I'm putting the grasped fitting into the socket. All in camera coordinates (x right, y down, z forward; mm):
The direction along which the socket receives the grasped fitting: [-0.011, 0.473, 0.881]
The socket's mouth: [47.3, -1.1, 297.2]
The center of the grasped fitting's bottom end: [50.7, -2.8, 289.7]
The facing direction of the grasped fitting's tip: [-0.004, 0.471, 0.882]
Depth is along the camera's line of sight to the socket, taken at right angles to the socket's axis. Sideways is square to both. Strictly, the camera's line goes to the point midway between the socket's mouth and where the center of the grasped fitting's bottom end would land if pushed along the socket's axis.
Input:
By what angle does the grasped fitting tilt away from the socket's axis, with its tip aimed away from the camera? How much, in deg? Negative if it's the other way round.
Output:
0

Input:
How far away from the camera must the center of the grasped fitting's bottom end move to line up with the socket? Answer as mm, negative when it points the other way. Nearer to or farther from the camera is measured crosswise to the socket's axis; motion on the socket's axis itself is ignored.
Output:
+0.8

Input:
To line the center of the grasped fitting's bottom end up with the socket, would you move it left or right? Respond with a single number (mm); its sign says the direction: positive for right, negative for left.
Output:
-3.9
